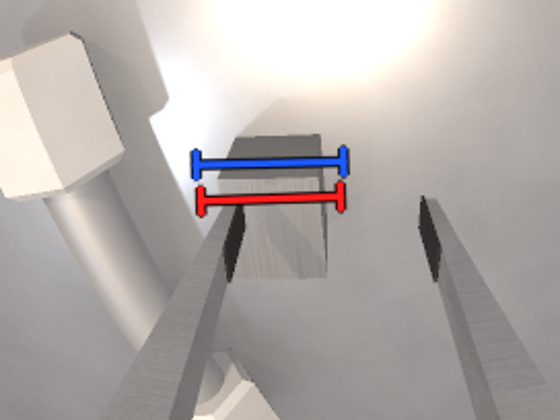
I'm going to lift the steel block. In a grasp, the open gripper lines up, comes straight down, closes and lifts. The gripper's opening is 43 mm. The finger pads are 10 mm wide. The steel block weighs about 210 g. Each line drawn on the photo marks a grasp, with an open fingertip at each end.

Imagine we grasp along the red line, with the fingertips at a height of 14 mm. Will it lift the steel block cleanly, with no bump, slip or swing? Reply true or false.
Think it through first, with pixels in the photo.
Open fingertips: (201, 201) and (340, 196)
Way in: clear.
The fingers overlap it by 14 mm from their tips.
Width at the pads: 26 mm
Once gripped, the pads press on it head-on.
Weight: about 210 g
Center of mass: (278, 206), 2 mm horizontally from the middle of where it's gripped
The pads can hold that.
Answer: true
